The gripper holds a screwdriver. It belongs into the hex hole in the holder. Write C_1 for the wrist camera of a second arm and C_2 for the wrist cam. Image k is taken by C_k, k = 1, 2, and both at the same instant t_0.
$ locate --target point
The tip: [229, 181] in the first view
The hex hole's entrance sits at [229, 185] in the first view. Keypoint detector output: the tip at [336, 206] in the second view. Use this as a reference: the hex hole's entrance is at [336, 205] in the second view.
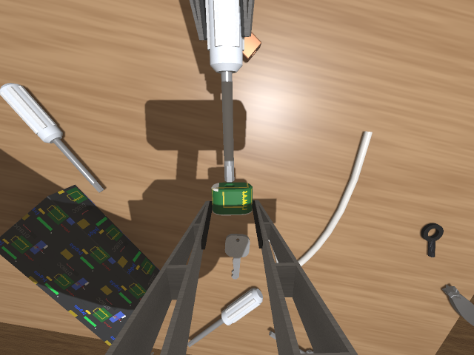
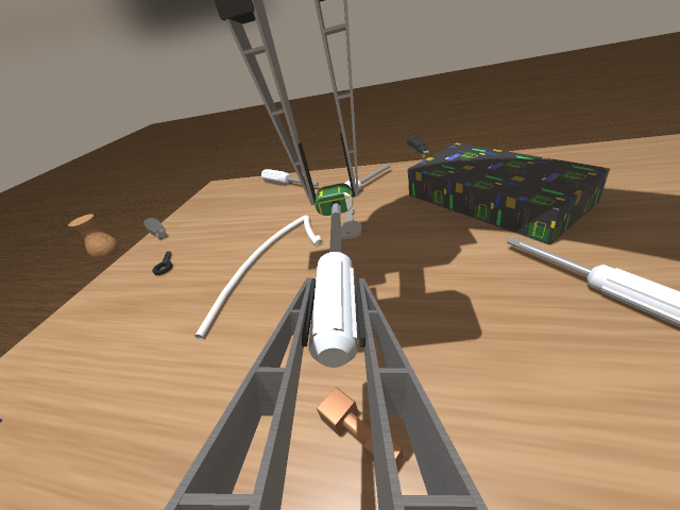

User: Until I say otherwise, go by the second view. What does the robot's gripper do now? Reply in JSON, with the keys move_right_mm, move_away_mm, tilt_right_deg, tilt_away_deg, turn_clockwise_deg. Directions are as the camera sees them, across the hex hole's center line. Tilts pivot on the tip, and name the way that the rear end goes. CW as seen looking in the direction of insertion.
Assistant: {"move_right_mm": -0.1, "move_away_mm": 0.1, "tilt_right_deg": 0, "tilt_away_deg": 0, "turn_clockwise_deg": 0}
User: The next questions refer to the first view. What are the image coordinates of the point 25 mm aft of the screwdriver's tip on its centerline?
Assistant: [228, 139]
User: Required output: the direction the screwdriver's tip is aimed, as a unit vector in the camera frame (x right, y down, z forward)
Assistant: [0.01, 0.95, 0.30]
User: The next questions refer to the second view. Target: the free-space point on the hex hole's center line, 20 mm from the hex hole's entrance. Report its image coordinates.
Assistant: [335, 220]
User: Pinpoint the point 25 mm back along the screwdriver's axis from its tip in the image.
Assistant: [335, 226]
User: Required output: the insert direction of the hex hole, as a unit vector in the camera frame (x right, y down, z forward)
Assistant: [0.00, -0.57, 0.82]
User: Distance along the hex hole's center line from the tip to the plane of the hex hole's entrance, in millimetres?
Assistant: 2.8 mm
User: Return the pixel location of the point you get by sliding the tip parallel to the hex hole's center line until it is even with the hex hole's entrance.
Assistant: [336, 204]
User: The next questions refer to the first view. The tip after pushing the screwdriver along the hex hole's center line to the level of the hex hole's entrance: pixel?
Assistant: [229, 185]
